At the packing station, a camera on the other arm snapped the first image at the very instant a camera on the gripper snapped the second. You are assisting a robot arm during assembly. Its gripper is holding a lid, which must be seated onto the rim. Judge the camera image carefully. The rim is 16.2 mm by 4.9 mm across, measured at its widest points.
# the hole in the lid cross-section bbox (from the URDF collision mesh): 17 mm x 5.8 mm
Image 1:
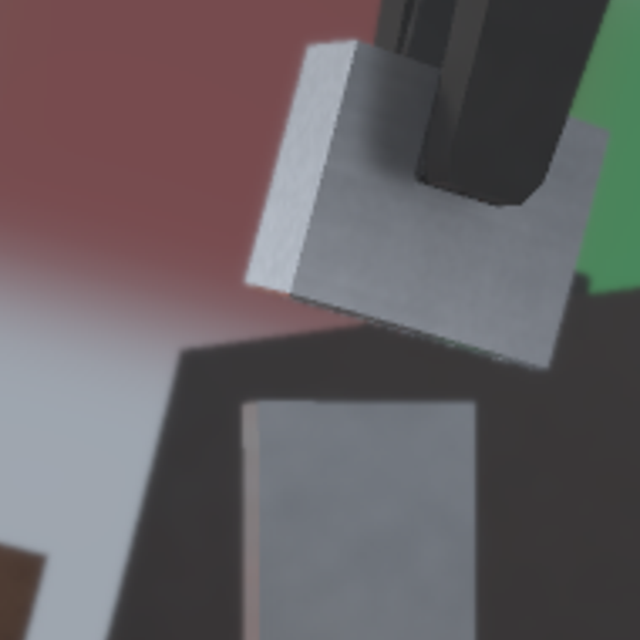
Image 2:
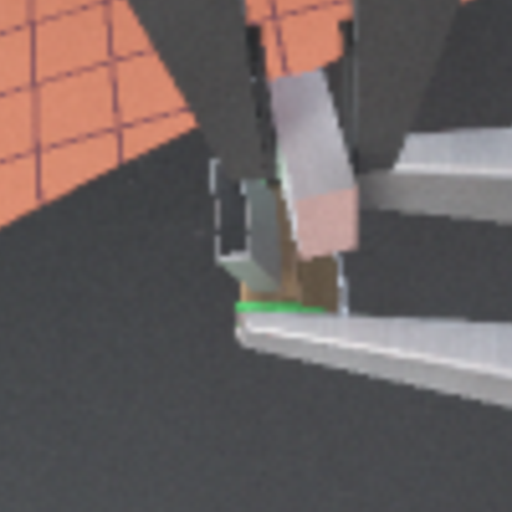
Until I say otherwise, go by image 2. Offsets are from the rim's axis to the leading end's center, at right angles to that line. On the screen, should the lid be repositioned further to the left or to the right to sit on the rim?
It should be repositioned further to the left.
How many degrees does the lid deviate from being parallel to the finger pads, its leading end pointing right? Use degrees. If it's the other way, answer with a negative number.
0
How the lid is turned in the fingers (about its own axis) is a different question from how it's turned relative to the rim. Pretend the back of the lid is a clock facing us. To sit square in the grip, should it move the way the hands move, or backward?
It should move the way the hands move, 9°.
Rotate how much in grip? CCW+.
-9°
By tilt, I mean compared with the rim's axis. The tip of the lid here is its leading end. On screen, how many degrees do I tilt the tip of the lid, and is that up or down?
15°, up
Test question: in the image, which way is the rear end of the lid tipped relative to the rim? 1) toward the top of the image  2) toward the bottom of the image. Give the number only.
1
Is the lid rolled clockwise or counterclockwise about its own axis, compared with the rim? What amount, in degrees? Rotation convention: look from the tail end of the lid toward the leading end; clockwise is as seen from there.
9 deg counterclockwise
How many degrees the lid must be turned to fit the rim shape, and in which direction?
9° clockwise
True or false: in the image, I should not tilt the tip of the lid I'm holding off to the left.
True
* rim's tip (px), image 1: [358, 403]
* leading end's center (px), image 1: [396, 329]
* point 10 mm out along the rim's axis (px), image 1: [356, 266]
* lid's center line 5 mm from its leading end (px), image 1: [415, 256]
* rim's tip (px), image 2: [231, 207]
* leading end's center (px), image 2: [313, 196]
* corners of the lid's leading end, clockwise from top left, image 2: [272, 147], [325, 136], [356, 248], [300, 260]
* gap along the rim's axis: 4.3 mm
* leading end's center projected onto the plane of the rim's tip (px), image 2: [318, 204]
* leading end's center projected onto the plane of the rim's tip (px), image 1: [396, 395]
